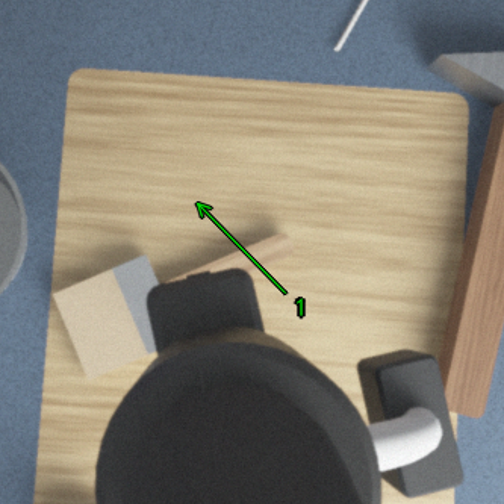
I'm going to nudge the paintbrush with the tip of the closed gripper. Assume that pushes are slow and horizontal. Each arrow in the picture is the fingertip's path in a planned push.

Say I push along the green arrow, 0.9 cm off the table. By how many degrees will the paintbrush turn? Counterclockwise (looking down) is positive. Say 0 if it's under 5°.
38
